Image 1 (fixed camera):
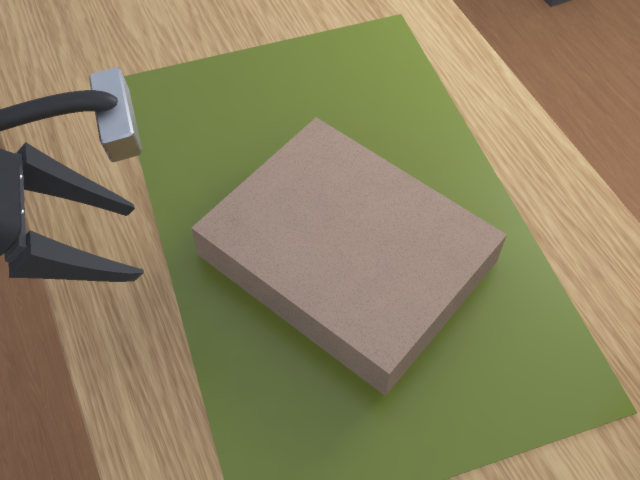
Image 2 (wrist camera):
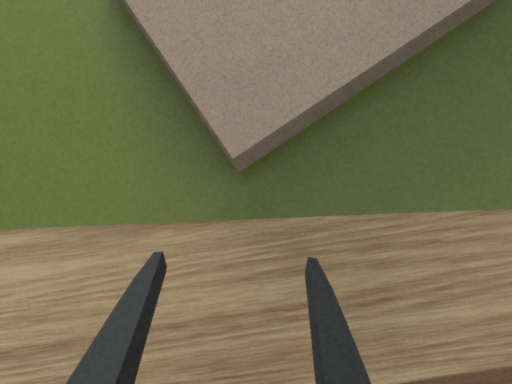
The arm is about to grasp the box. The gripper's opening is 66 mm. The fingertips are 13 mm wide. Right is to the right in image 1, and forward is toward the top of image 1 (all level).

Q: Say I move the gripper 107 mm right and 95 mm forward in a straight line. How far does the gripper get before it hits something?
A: About 61 mm
